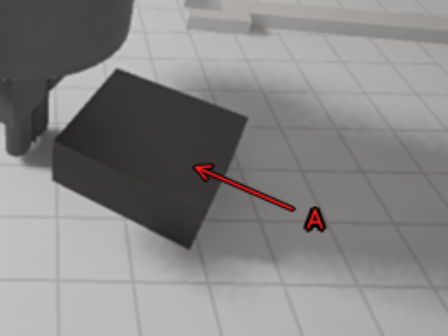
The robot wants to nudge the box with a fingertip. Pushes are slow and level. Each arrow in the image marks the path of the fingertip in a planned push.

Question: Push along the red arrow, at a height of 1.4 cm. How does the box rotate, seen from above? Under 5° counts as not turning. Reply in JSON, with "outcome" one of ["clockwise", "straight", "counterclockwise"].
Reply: {"outcome": "straight"}

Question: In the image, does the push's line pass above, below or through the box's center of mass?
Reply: Through it

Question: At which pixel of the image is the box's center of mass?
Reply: [149, 149]

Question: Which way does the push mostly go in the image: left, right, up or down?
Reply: left

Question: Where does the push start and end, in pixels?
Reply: From [292, 209] to [196, 167]
